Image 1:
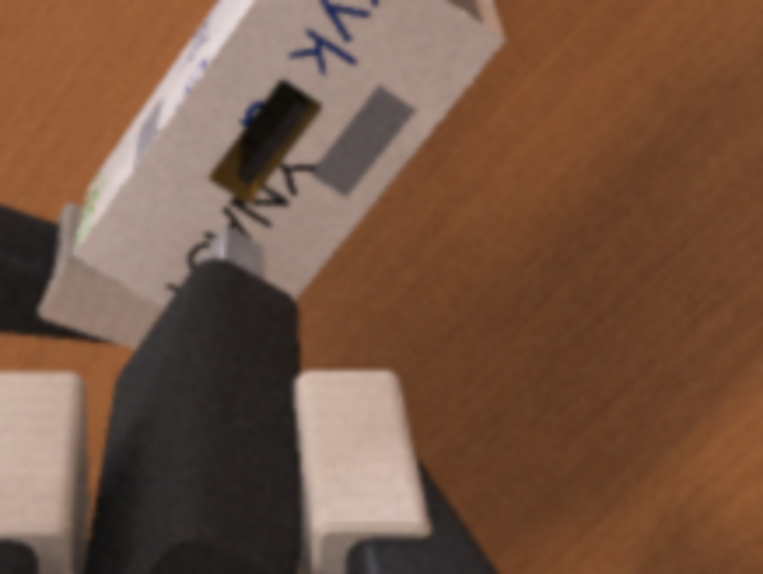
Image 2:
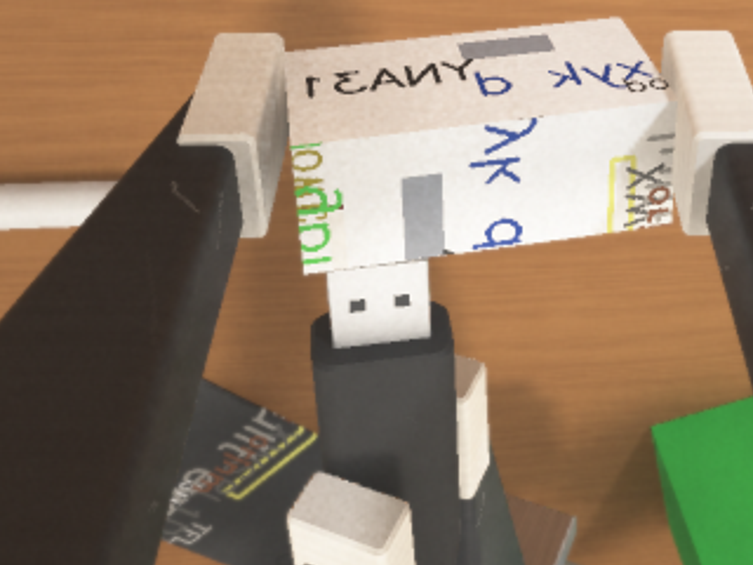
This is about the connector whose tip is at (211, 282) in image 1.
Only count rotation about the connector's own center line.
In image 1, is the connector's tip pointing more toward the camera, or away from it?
Away
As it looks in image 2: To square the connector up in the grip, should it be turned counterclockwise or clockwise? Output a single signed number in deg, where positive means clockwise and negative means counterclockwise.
32
